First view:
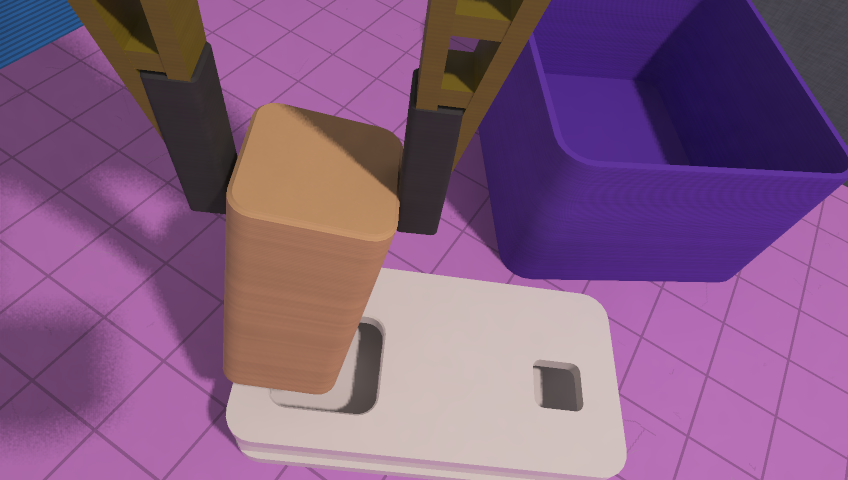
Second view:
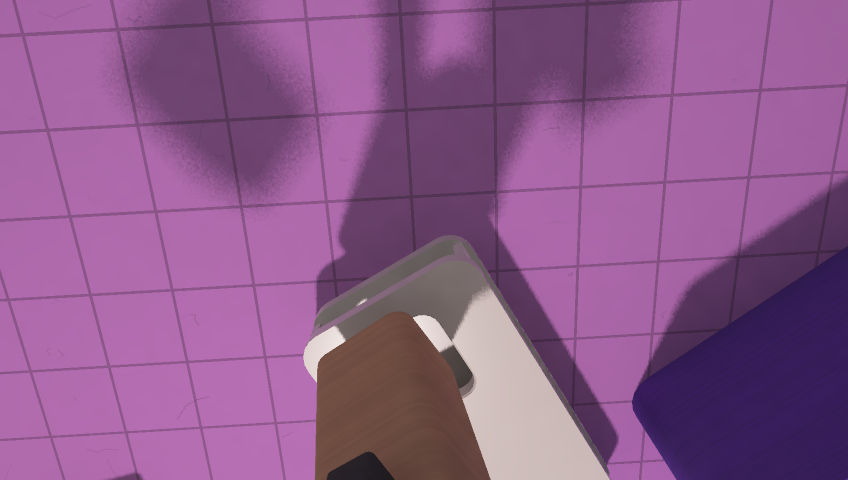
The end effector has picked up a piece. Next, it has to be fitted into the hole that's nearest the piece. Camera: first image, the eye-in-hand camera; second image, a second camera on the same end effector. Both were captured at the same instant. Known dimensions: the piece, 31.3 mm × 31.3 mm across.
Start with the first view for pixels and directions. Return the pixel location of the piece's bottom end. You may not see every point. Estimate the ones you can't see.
(287, 339)
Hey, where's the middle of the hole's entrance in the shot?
(329, 358)
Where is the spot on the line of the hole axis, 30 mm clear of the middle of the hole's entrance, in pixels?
(330, 316)
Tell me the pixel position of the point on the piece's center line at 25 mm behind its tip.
(296, 295)
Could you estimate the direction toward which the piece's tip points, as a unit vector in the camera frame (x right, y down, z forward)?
[-0.28, 0.60, 0.75]
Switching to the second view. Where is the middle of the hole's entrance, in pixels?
(412, 373)
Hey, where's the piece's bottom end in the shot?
(386, 369)
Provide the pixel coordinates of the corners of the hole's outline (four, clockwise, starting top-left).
(341, 359), (429, 309), (481, 387), (396, 432)
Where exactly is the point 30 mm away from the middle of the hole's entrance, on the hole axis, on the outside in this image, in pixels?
(412, 433)
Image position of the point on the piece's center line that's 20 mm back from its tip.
(394, 415)
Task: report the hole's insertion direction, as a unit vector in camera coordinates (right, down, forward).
[-0.03, -0.31, 0.95]
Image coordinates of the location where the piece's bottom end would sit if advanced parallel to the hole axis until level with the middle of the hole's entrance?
(388, 346)
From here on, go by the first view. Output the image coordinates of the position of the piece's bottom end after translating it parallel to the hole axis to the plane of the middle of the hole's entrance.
(289, 357)
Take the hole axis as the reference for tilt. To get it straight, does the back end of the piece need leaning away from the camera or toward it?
Toward the camera
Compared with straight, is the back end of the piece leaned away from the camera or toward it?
Away from the camera
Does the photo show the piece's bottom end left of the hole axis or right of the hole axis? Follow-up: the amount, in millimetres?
12 mm left
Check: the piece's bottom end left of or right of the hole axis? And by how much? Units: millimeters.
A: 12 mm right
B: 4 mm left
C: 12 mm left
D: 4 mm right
C
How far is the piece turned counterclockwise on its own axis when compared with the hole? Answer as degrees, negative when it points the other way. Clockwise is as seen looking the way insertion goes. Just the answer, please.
1.3
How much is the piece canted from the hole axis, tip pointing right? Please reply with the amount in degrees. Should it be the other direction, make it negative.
-8.5
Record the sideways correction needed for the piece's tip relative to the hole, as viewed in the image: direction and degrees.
Right, 8.5°
